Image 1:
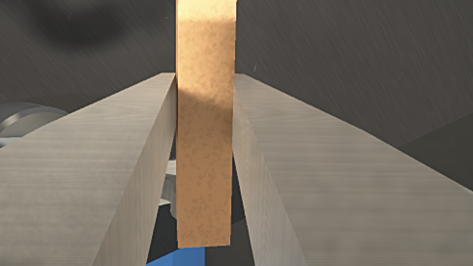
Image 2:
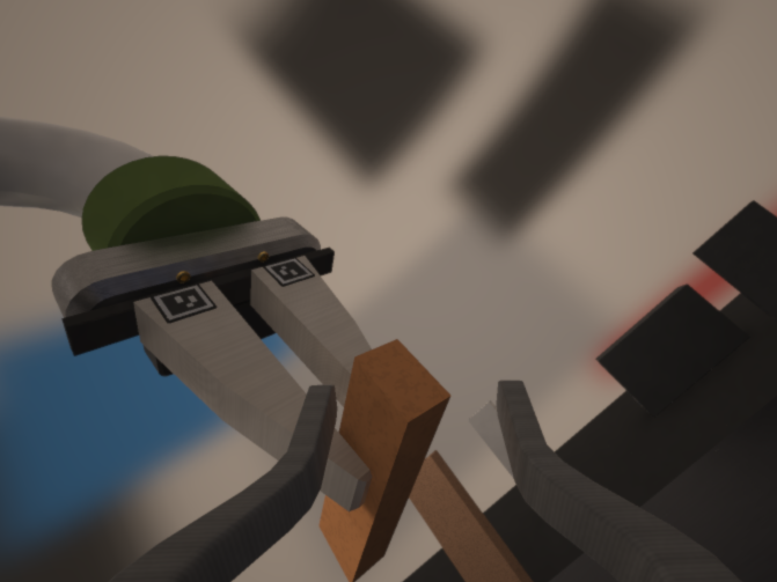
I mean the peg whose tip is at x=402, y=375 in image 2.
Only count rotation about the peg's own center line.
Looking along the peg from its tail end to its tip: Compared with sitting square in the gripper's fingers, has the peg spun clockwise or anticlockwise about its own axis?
Anticlockwise
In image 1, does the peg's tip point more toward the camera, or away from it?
Away
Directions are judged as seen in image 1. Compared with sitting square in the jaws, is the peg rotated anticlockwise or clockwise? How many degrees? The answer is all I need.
6° anticlockwise
